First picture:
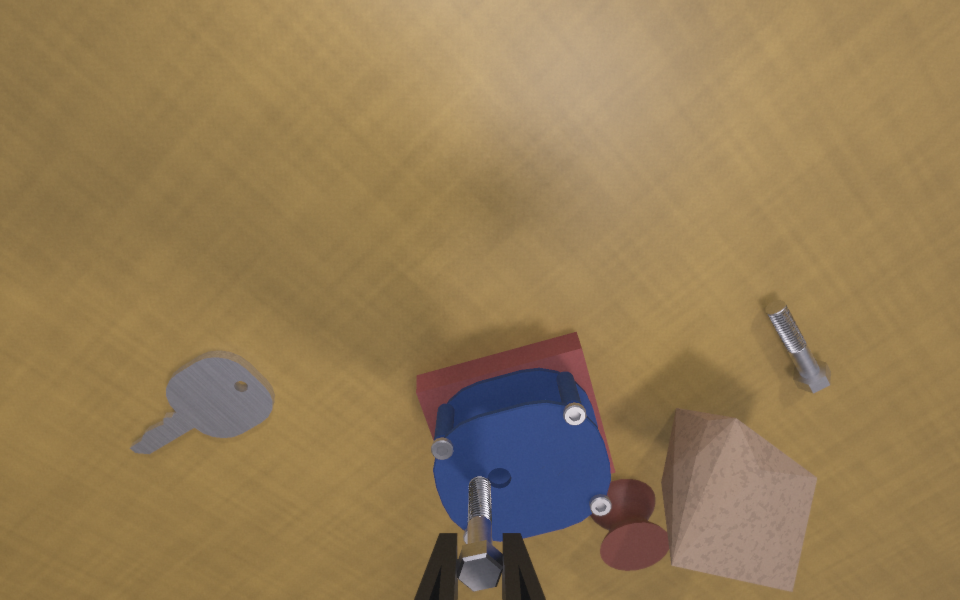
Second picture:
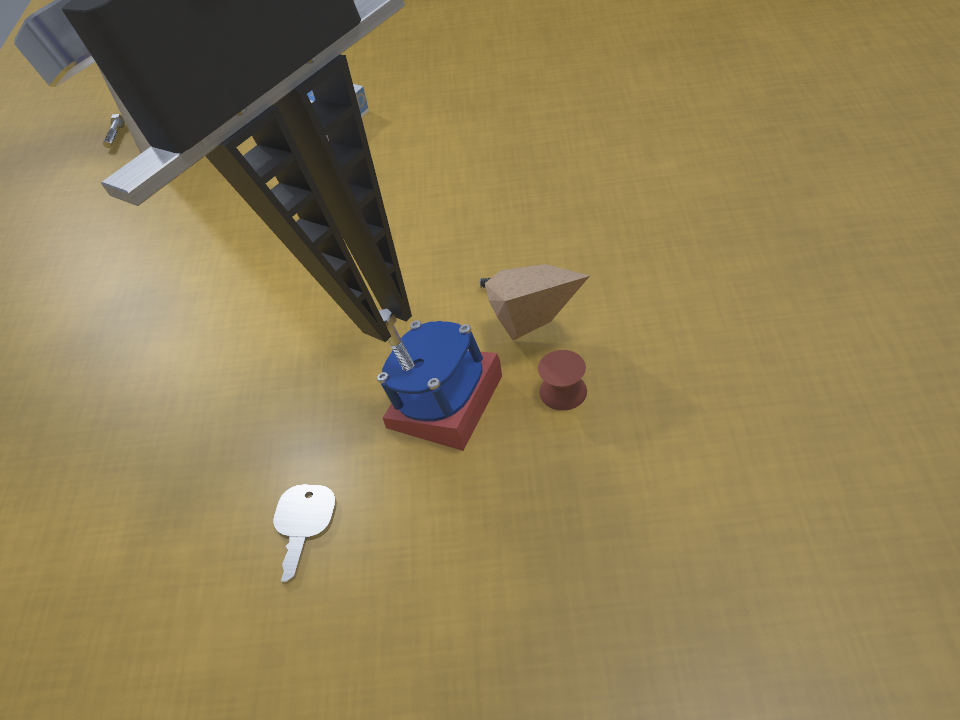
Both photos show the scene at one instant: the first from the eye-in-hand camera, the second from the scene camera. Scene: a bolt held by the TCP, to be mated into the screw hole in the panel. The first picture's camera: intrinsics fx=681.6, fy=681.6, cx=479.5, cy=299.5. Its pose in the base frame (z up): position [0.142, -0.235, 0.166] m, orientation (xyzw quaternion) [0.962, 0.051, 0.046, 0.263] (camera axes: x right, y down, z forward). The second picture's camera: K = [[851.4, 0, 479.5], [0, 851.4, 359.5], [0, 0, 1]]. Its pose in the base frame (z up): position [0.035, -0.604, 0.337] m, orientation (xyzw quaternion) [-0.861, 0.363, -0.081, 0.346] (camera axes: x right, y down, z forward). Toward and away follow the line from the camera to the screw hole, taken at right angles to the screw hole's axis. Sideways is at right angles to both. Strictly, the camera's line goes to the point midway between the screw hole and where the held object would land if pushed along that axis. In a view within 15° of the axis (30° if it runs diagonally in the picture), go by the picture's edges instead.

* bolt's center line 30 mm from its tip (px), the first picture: x=479, y=563
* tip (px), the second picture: x=408, y=366
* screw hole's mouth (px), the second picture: x=417, y=363
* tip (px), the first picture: x=479, y=485
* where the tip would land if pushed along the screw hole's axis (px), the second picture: x=410, y=370
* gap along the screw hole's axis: 0.30 cm
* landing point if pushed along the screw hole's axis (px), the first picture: x=479, y=478
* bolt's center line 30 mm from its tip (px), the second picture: x=384, y=321
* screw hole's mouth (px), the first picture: x=499, y=478
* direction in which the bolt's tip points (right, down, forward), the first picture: [0.00, -0.32, 0.95]
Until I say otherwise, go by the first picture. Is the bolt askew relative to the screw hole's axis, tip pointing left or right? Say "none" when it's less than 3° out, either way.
none
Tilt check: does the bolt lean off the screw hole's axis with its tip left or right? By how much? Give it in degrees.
0°
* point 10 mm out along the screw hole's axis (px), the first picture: x=500, y=500
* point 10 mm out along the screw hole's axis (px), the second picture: x=410, y=348
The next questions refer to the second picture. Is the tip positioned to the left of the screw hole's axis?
yes
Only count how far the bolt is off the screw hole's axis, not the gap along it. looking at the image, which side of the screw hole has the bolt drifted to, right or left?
left
